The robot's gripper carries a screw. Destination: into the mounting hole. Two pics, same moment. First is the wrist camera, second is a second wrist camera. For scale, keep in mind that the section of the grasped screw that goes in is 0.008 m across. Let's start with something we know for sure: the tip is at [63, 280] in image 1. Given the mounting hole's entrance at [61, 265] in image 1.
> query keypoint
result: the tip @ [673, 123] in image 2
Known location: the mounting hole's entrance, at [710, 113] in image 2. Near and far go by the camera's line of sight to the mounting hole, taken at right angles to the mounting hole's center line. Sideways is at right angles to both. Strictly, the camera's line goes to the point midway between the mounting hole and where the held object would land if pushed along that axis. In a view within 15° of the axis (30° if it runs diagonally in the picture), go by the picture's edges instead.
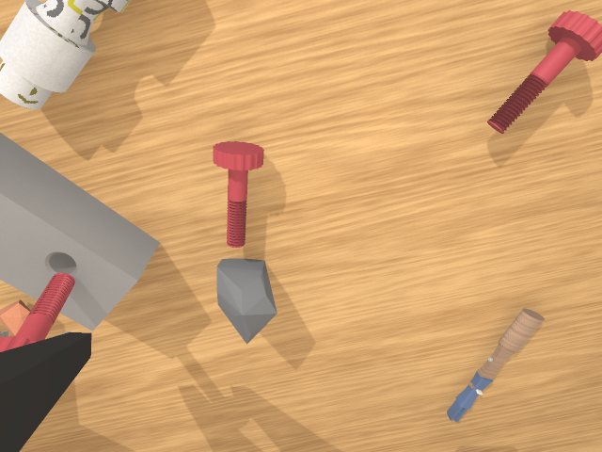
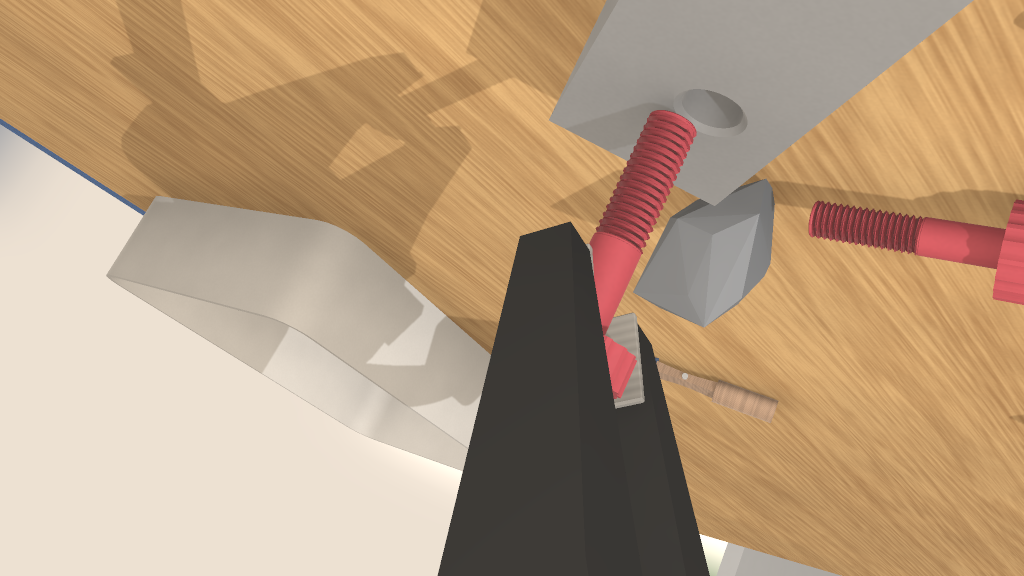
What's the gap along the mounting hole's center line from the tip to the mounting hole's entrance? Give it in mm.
1.8 mm

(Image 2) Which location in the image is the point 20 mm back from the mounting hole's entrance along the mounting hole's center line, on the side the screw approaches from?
[663, 226]

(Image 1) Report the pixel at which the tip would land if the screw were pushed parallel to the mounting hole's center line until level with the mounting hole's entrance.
[66, 277]

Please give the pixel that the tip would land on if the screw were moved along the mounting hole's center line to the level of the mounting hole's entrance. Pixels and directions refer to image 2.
[677, 113]

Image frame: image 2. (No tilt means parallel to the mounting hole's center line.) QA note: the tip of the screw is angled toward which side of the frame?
Right

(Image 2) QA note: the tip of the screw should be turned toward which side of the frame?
Left

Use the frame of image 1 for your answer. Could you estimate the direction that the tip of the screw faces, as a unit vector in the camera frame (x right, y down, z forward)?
[-0.14, -0.52, 0.84]

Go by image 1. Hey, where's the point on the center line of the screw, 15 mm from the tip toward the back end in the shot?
[47, 308]

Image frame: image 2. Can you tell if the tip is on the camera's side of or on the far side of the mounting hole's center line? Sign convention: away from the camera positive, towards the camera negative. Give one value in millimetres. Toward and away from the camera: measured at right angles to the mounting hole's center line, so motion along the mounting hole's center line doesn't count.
3.2

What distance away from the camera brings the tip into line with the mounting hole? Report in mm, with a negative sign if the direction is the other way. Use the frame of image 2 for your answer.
-3.2

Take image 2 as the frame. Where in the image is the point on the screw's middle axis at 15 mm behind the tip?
[634, 208]

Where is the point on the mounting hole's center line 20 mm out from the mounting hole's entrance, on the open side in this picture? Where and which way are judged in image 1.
[29, 298]

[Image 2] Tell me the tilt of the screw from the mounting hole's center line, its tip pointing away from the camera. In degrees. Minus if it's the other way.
-8

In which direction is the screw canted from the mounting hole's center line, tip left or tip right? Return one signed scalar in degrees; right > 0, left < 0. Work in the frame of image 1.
-8
